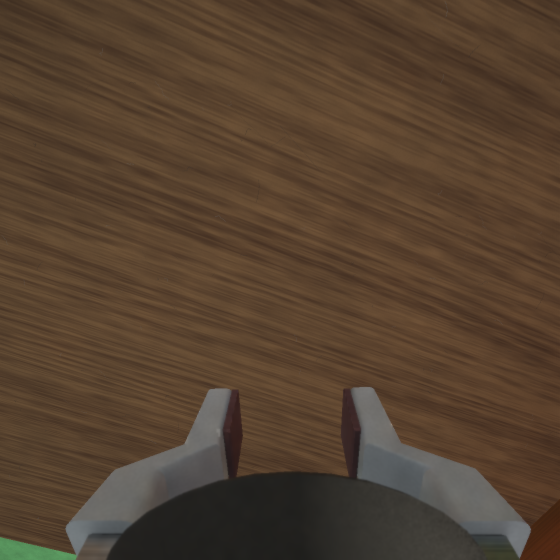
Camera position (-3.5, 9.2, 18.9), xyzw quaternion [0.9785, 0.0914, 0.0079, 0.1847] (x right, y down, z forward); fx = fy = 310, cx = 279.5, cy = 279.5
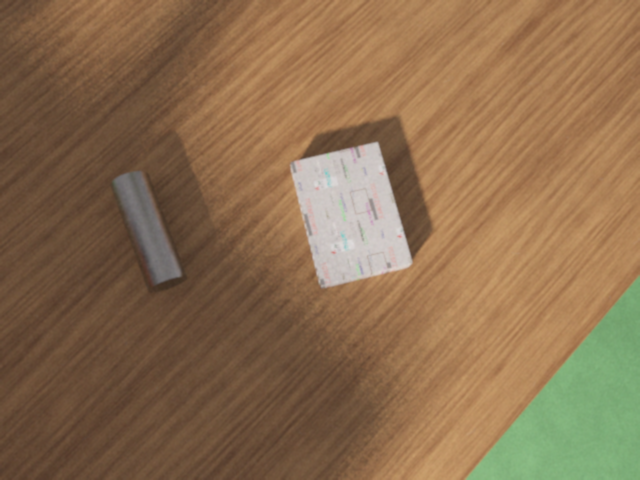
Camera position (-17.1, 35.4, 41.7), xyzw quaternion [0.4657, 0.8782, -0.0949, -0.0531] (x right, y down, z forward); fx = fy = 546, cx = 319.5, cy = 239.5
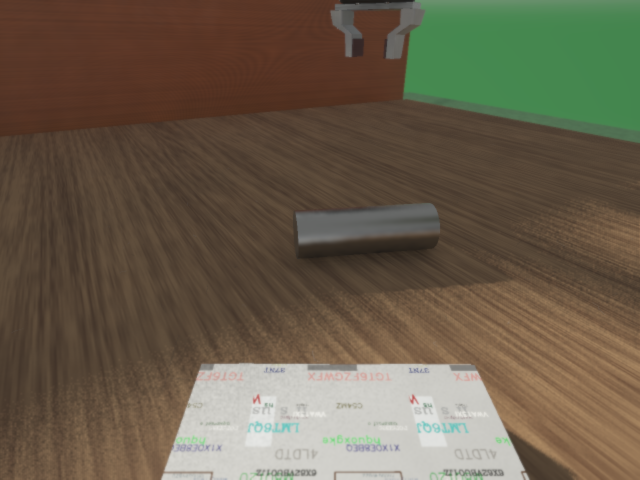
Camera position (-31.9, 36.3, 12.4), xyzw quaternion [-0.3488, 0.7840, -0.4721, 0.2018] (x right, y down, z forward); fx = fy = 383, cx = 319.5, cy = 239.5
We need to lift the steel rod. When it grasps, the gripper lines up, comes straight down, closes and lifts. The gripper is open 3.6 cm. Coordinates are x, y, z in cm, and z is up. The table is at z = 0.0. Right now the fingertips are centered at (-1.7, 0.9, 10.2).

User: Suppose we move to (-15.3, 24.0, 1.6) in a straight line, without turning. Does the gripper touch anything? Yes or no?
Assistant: Yes
